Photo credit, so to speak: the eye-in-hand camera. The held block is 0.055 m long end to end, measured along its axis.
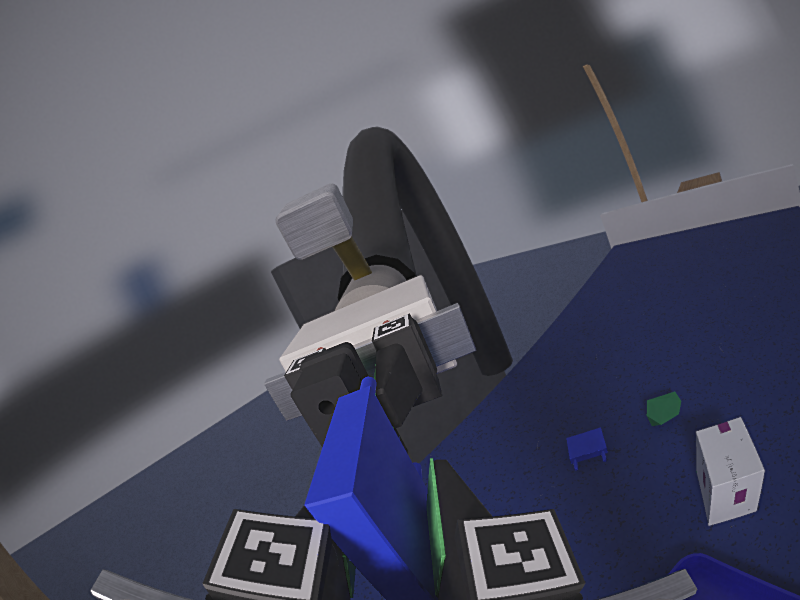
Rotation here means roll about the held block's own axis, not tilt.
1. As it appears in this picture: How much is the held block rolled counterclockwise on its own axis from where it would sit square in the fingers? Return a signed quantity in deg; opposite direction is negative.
25
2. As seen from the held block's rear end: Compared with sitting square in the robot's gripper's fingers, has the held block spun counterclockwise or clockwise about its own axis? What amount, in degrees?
25° counterclockwise
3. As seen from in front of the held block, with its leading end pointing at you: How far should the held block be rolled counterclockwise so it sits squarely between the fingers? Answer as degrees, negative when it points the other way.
25
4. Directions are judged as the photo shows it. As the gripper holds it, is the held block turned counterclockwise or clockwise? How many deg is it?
25° counterclockwise
